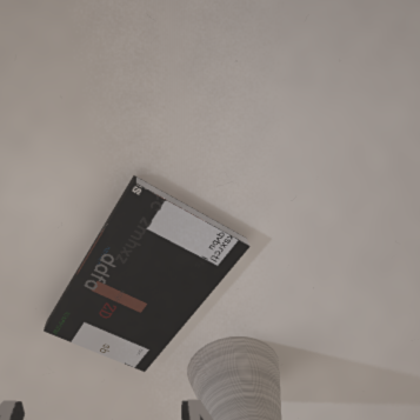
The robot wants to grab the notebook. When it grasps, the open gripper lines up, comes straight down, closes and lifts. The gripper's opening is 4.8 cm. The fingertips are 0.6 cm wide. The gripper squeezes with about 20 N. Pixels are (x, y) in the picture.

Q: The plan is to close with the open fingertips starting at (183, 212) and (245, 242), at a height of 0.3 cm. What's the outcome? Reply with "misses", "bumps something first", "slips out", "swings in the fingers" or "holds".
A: bumps something first
